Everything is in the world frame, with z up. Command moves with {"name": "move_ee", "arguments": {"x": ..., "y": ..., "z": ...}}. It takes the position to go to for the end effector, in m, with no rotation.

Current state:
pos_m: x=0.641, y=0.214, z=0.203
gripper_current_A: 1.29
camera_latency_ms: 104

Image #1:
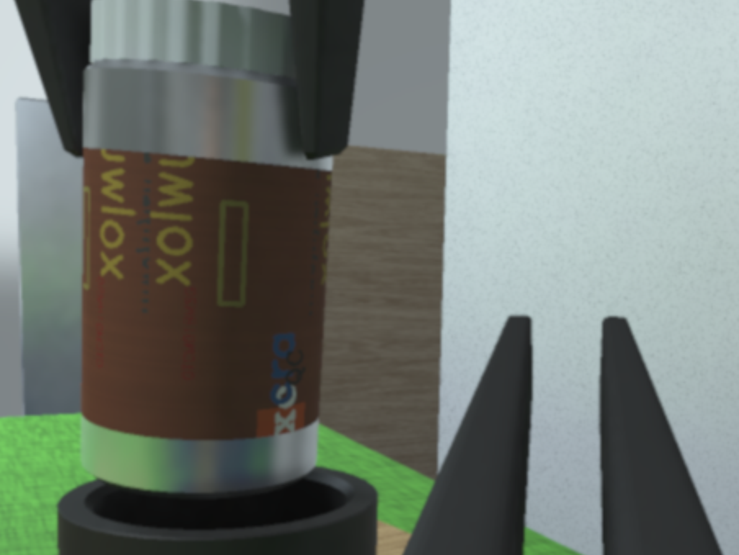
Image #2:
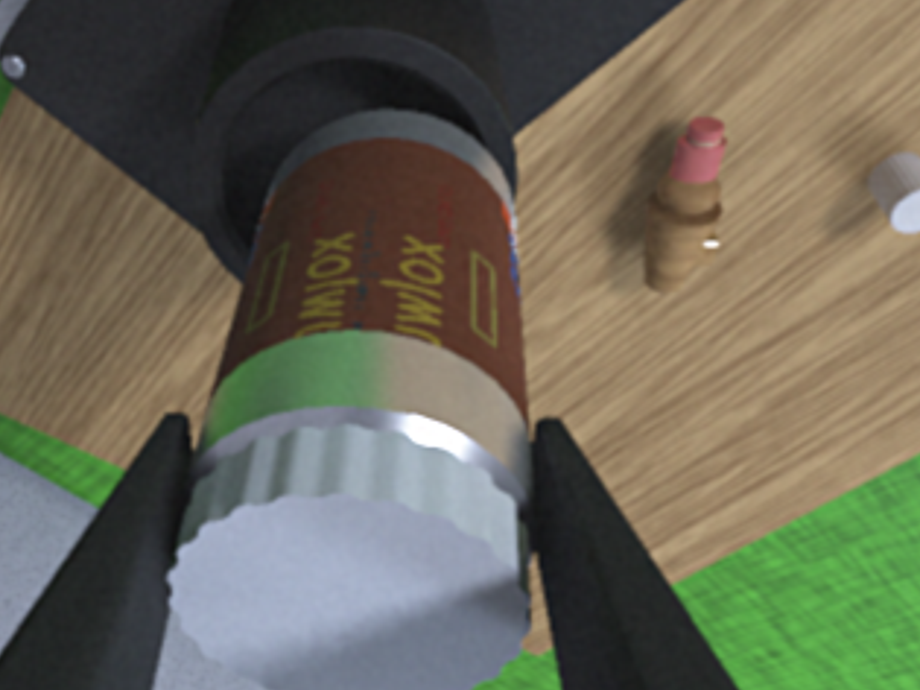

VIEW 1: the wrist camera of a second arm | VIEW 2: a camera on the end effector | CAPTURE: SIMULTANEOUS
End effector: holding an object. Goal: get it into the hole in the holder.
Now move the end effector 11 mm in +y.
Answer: {"name": "move_ee", "arguments": {"x": 0.641, "y": 0.225, "z": 0.203}}
